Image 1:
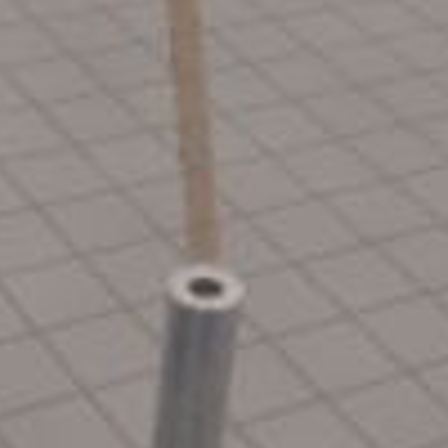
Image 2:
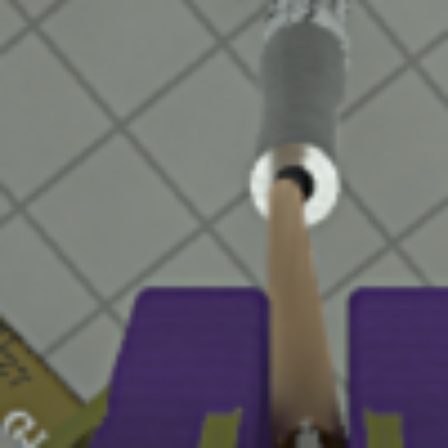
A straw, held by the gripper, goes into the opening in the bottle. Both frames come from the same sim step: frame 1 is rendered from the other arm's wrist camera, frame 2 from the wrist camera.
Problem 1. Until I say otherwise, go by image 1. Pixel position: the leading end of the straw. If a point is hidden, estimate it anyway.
(205, 255)
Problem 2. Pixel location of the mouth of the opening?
(206, 287)
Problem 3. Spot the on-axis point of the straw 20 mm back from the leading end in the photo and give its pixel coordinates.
(194, 133)
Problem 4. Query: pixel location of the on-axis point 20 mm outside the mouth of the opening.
(220, 174)
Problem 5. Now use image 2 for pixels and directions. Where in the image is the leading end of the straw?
(283, 197)
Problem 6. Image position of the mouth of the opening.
(294, 185)
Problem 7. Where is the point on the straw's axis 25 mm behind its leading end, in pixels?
(286, 226)
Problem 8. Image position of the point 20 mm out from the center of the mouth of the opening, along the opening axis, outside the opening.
(290, 238)
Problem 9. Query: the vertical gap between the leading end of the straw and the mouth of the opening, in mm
6.6
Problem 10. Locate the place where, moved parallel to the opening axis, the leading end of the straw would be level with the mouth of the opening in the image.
(285, 180)
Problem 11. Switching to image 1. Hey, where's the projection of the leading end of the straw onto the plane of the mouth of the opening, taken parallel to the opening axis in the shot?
(200, 291)
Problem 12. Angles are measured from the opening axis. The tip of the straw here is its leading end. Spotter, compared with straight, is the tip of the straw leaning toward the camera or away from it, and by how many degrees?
Toward the camera, 3°
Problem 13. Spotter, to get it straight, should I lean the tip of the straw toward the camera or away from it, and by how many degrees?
Away from the camera, 3°
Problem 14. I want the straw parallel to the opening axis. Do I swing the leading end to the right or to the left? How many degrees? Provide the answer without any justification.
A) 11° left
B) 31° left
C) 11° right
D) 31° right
A
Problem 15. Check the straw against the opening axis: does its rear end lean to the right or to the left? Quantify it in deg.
11° left
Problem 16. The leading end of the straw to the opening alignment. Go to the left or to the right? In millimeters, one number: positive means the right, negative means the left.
+0.7
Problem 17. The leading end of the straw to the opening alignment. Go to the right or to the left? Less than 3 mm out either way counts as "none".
none
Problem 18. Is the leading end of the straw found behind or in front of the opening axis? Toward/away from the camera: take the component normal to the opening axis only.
in front
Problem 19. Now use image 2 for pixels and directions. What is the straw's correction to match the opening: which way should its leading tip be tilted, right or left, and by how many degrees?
Right, 2 degrees
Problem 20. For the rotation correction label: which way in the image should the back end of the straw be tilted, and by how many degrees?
Left, 2°
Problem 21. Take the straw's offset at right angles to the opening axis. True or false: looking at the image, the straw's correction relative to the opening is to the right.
True
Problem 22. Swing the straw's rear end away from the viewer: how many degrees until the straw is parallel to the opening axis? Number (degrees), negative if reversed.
+11
